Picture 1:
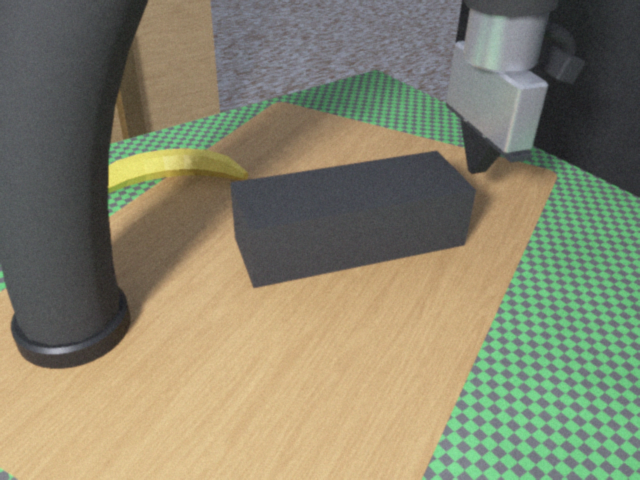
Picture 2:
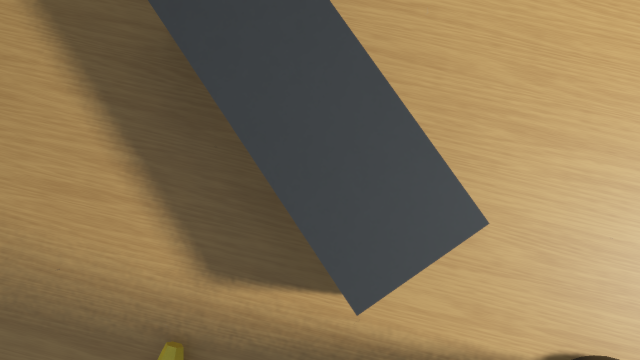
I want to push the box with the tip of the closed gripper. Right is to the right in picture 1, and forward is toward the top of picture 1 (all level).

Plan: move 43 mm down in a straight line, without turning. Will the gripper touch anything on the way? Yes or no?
No
